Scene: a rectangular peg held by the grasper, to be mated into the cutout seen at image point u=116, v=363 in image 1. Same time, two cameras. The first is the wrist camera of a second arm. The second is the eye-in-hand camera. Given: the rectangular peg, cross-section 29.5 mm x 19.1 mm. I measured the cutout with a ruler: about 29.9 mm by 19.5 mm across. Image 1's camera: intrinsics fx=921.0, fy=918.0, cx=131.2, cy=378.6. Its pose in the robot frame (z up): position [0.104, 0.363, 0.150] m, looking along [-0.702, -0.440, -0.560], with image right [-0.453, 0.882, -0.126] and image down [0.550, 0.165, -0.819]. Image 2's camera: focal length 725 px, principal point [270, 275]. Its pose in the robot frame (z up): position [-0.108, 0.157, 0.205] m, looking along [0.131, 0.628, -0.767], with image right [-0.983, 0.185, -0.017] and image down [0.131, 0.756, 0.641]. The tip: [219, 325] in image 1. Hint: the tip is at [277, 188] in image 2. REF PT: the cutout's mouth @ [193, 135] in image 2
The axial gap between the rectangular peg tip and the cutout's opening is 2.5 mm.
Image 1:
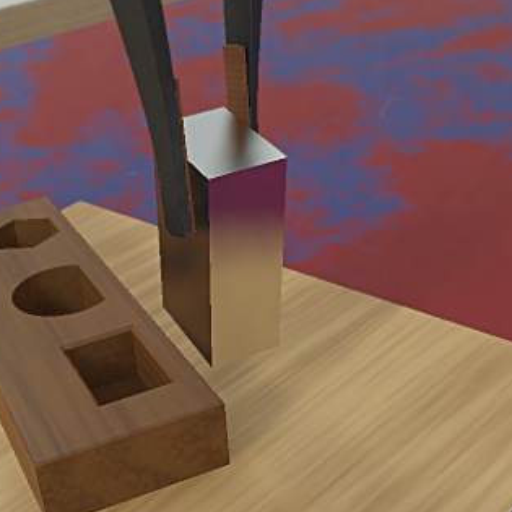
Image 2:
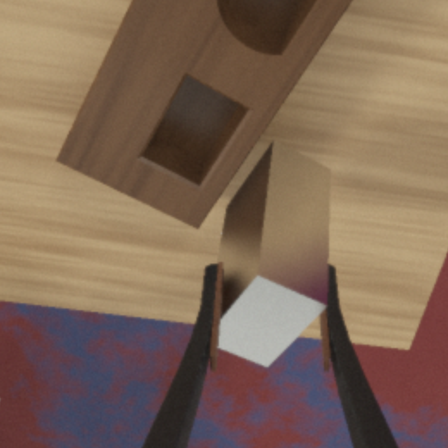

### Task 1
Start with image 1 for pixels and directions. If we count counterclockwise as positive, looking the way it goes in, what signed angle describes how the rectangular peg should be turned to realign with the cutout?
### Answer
-2°
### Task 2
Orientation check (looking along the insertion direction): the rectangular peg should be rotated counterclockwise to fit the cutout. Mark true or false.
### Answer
False
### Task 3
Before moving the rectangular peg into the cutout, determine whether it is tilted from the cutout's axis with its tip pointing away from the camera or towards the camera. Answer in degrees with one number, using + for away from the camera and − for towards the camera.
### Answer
7
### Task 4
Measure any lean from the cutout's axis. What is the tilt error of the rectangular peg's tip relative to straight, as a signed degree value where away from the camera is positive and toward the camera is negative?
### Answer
+7°
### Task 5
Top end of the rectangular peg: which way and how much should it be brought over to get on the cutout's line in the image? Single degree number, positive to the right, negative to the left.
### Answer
-3°
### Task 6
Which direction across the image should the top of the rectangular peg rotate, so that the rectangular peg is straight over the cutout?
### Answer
Left
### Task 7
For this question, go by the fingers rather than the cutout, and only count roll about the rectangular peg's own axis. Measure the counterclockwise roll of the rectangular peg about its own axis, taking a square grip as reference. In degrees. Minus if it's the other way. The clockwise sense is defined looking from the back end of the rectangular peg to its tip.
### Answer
-29
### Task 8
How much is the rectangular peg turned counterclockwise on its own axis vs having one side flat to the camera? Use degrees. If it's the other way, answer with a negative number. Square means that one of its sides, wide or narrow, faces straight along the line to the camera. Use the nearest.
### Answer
27
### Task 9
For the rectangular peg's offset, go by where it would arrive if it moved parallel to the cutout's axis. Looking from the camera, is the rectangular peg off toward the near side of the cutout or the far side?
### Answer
Far side
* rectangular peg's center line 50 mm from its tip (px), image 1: [216, 152]
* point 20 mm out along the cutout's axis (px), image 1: [105, 296]
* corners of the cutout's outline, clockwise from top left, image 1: [63, 347], [130, 326], [173, 380], [100, 403]
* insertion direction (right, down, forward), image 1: [0.13, 0.82, 0.56]
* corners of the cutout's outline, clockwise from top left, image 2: [187, 76], [249, 111], [199, 187], [140, 158]
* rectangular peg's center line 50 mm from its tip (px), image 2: [263, 315]
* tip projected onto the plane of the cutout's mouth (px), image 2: [277, 183]
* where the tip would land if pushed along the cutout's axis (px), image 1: [219, 333]
